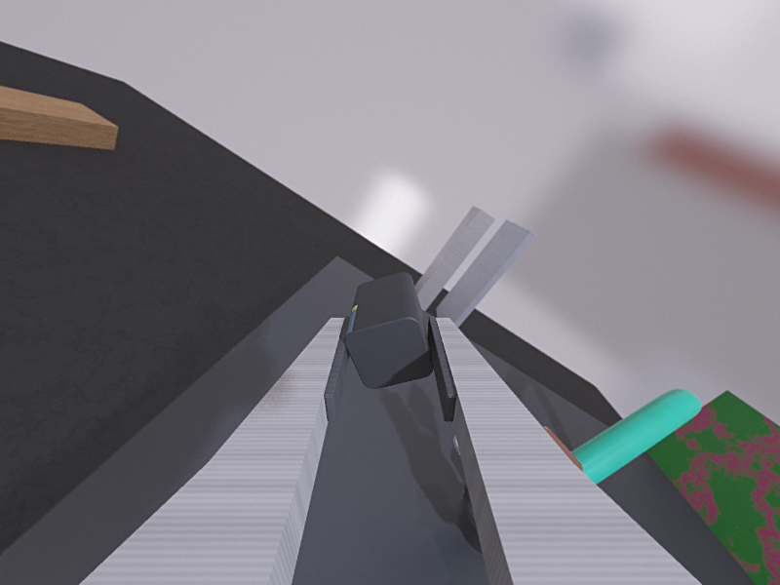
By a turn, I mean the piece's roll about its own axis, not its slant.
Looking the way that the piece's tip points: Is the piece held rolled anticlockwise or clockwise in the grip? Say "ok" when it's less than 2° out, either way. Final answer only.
anticlockwise

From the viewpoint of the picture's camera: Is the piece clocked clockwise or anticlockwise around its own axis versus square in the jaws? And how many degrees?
anticlockwise, 17°

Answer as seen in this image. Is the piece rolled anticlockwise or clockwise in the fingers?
anticlockwise

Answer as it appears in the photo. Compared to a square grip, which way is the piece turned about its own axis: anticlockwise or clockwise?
anticlockwise

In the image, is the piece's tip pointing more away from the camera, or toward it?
away
